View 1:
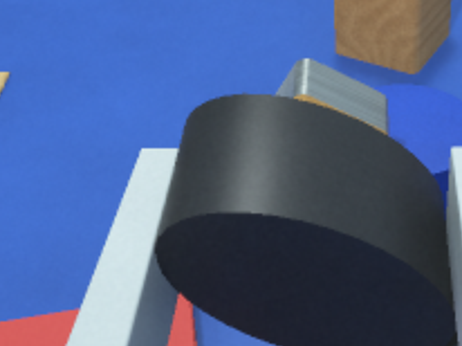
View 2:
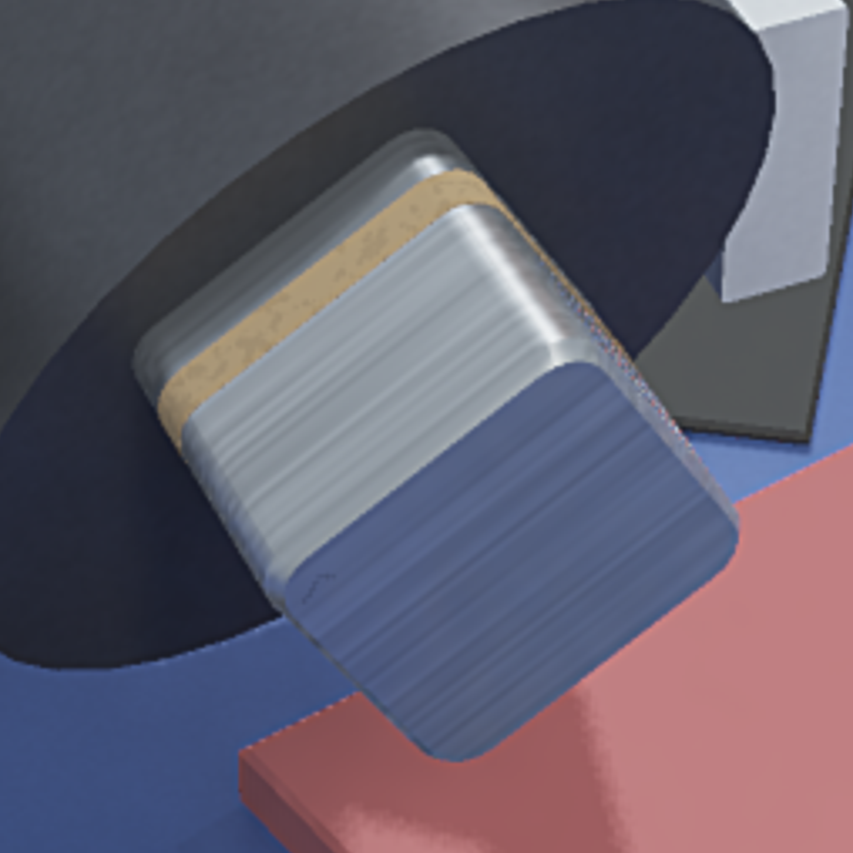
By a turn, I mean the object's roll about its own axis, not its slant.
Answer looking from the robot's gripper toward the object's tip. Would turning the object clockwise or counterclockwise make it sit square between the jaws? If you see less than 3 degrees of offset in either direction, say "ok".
counterclockwise

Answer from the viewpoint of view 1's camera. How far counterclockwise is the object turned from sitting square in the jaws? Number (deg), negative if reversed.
-31

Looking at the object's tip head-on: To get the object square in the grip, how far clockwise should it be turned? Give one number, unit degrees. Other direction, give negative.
+31
